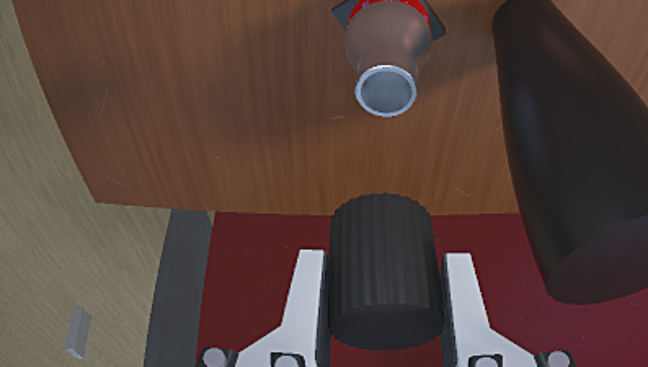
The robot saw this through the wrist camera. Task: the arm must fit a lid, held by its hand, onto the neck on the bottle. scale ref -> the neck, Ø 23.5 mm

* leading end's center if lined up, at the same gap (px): (384, 227)
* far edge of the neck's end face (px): (385, 116)
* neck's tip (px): (386, 92)
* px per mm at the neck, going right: 2.7
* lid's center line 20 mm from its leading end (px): (384, 289)
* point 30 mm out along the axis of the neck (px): (384, 146)
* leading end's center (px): (381, 225)
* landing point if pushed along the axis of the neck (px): (384, 90)
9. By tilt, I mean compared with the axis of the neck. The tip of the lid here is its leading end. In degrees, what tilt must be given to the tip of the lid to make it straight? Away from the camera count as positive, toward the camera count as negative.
+3°
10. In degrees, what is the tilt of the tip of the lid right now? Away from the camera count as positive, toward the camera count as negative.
-3°
